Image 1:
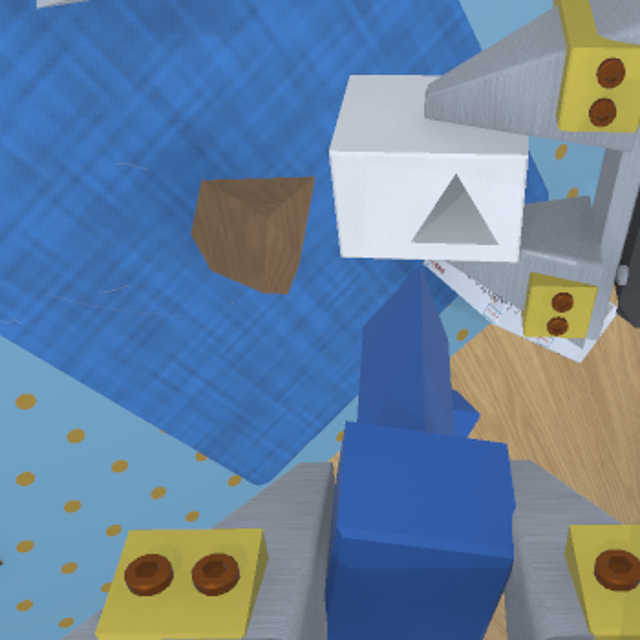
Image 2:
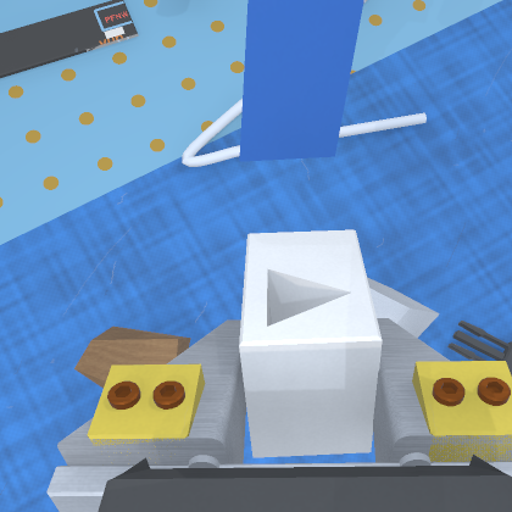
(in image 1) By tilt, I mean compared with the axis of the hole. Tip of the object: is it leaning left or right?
Left.
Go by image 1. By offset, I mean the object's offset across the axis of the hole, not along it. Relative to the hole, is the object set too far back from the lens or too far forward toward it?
Too far back from the lens, 2.9 mm.
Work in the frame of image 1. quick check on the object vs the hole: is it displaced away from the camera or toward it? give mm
away from the camera, 2.9 mm
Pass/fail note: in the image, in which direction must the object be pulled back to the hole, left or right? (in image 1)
Right
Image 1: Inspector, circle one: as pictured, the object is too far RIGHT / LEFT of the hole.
Left
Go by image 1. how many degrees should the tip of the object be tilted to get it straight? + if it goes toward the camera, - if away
+9°
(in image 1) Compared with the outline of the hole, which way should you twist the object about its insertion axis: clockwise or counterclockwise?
Twist it counterclockwise.
